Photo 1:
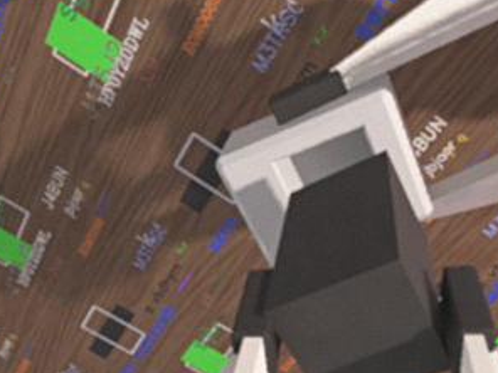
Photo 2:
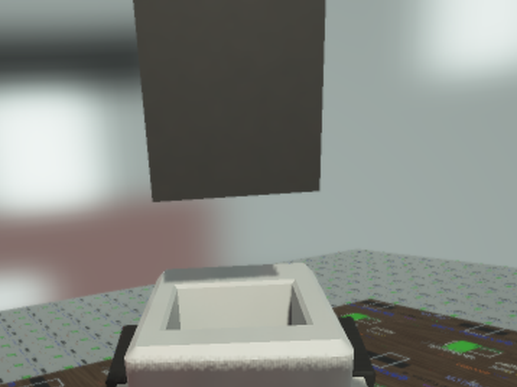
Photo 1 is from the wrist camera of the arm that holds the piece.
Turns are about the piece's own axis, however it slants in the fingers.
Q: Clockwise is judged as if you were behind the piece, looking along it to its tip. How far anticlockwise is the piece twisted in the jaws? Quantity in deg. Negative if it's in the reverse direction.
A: 24
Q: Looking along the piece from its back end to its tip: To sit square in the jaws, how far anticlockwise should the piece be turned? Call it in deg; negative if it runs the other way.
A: -24
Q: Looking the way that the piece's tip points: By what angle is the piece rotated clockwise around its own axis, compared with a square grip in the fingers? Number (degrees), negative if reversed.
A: -24
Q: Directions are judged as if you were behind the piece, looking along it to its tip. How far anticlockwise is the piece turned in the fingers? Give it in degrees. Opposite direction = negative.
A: 24
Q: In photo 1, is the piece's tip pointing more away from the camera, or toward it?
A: away
